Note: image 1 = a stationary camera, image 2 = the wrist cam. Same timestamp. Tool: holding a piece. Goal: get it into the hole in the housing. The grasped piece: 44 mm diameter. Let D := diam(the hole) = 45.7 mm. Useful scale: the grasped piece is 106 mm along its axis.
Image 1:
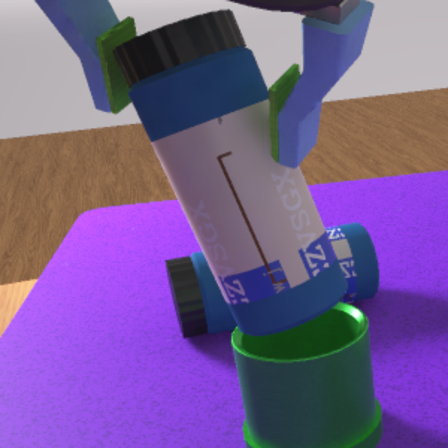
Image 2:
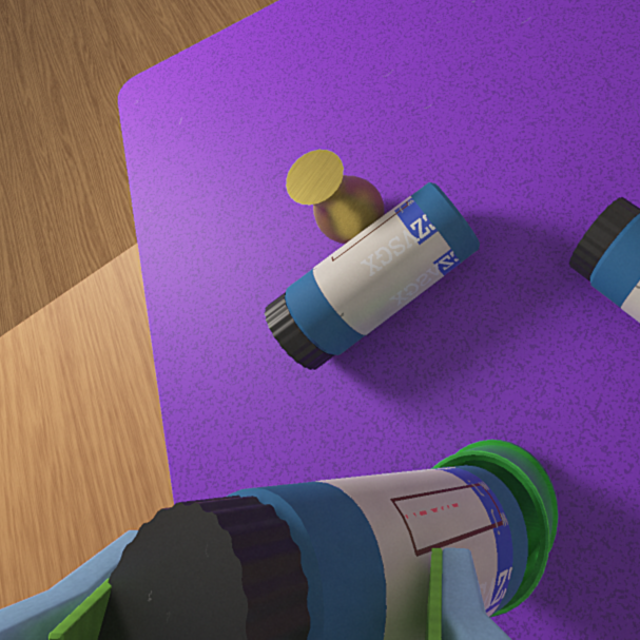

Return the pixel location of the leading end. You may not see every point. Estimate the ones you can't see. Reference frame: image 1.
x=296, y=310
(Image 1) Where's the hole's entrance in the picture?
x=300, y=327
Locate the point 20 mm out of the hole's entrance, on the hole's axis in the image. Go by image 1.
x=294, y=280
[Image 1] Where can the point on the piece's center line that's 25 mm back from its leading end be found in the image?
x=270, y=251
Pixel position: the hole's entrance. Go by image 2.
x=476, y=529
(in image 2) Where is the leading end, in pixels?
x=470, y=535
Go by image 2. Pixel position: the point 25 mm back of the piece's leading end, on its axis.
x=431, y=549
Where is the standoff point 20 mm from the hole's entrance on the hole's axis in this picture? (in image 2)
x=465, y=543
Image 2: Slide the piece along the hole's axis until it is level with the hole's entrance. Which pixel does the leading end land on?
x=474, y=530
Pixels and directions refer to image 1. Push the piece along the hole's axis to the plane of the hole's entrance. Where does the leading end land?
x=298, y=328
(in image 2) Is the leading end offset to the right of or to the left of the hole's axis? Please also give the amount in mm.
0.6 mm left
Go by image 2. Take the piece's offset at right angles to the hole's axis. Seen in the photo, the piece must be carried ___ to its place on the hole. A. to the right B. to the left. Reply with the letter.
A
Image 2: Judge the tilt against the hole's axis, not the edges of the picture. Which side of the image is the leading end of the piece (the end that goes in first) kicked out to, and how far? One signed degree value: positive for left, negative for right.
-17°
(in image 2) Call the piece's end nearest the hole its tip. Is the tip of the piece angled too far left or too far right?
Too far right
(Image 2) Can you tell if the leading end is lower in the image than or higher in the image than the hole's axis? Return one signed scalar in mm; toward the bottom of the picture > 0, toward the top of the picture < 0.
0.4
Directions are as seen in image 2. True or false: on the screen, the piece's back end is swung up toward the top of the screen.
True
